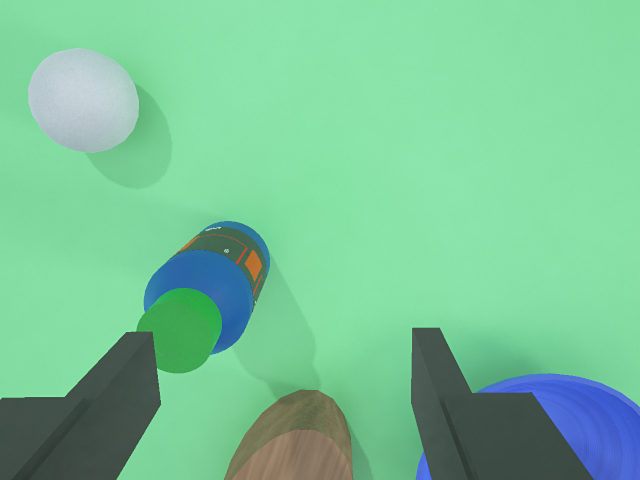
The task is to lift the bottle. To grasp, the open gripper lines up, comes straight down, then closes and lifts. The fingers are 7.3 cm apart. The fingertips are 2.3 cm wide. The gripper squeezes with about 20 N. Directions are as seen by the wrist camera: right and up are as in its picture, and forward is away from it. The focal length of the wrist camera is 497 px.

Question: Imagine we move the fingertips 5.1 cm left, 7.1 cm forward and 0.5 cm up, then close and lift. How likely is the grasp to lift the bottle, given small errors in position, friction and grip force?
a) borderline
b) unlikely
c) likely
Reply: c

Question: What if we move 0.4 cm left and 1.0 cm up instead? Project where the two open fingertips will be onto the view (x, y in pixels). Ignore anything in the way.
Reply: (145, 330) and (396, 326)

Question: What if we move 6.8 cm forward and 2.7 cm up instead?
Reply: (210, 261) and (381, 258)
